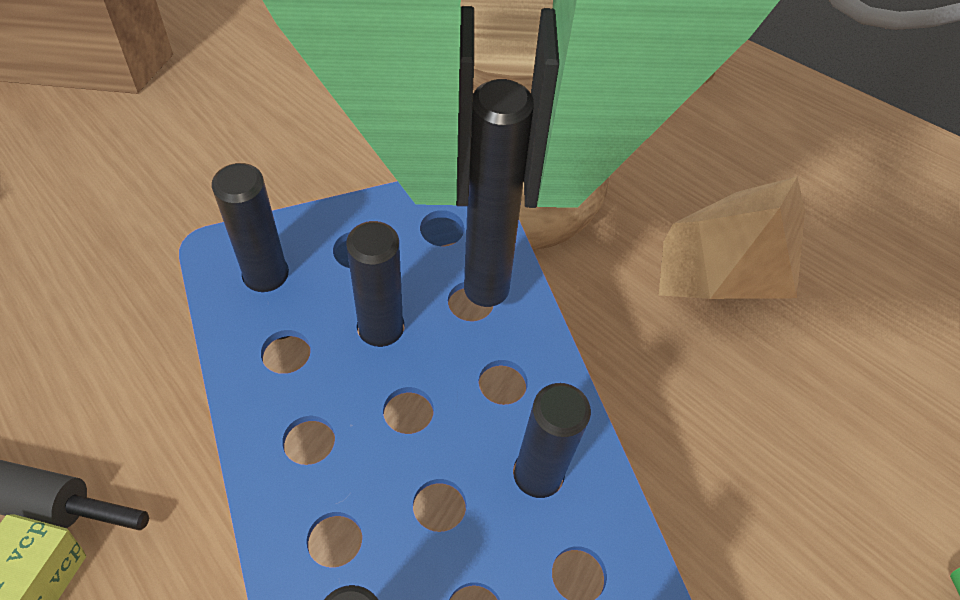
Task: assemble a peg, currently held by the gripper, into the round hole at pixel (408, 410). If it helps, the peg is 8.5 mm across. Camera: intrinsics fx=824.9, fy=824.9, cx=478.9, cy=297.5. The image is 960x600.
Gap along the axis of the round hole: 7 mm
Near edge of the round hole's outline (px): [406, 433]
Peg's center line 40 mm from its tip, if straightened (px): [504, 146]
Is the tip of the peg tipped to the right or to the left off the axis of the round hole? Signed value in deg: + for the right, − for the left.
1
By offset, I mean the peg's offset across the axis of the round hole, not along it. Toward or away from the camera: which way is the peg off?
Away from the camera
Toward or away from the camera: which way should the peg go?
Toward the camera
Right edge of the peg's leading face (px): [504, 290]
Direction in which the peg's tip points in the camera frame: [-0.04, 0.52, 0.86]
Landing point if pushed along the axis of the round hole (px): [484, 309]
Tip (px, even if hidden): [486, 290]
